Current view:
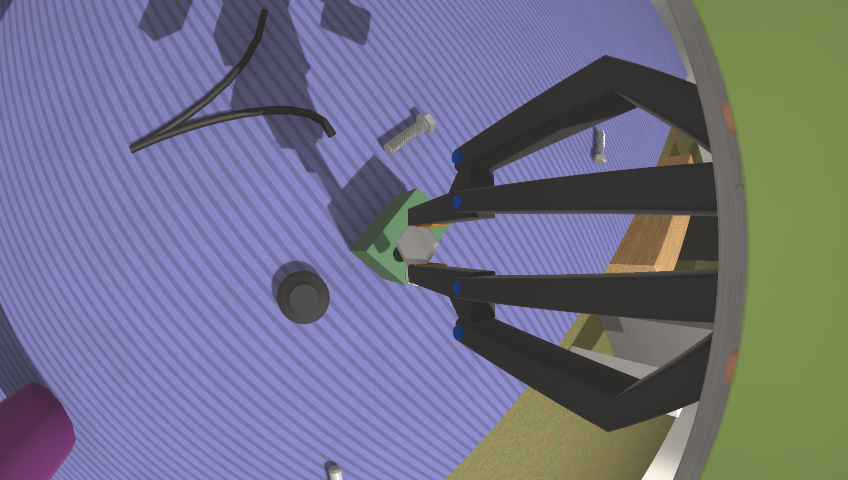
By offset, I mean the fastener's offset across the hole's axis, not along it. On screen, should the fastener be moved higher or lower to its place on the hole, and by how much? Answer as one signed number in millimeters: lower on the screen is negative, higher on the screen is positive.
+13 mm
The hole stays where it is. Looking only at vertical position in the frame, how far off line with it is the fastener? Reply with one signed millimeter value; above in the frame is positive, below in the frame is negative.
-13 mm
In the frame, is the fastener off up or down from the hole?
down
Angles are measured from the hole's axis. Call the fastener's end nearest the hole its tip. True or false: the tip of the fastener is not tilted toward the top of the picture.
True
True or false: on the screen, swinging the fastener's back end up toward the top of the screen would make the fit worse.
True
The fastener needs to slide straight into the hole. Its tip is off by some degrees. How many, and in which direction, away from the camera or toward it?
26 degrees, away from the camera.
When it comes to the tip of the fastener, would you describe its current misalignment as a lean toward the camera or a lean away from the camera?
Away
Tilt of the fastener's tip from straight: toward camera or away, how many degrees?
Away, 26°
